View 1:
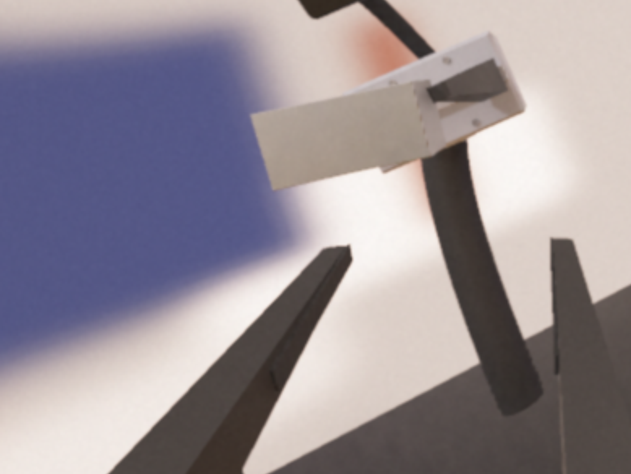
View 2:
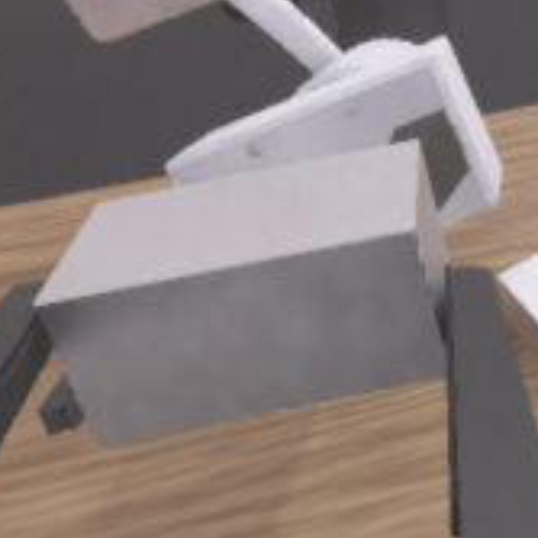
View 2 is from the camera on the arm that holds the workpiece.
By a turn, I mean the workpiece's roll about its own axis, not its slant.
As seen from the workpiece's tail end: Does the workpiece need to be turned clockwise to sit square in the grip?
Yes

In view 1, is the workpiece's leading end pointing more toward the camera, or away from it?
Toward
